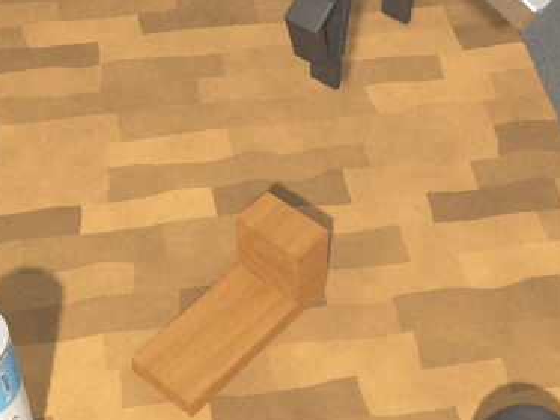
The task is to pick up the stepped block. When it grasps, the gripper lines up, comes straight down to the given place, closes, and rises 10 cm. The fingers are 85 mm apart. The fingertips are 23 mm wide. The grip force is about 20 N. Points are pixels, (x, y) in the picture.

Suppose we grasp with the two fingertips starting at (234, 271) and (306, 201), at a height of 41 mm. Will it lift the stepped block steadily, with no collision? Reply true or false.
true
